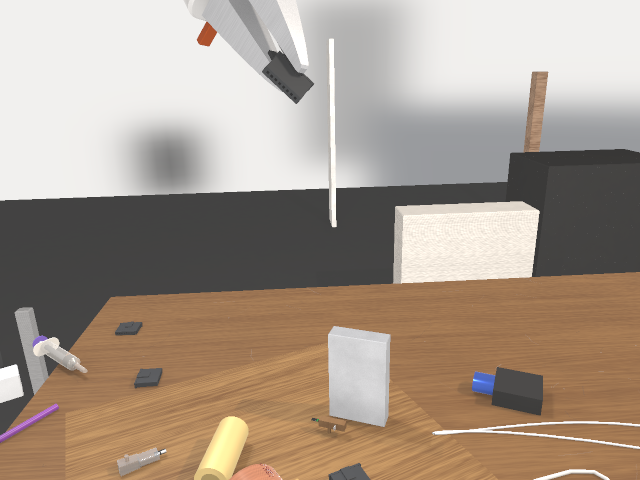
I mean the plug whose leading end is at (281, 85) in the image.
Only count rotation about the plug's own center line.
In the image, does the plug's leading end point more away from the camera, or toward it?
toward
